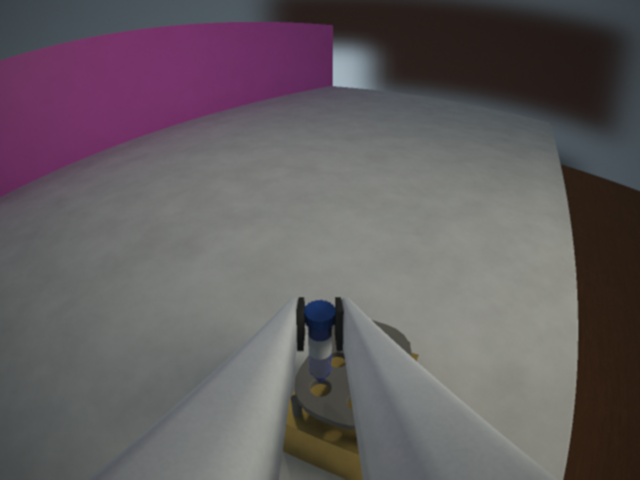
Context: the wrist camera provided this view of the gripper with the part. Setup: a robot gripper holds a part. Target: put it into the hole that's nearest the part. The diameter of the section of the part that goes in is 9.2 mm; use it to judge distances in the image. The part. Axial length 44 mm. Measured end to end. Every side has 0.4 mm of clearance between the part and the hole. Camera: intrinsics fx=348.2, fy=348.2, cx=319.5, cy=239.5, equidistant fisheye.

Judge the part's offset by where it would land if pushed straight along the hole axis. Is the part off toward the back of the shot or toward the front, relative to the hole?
Toward the front
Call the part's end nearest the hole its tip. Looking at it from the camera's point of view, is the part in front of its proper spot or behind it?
front
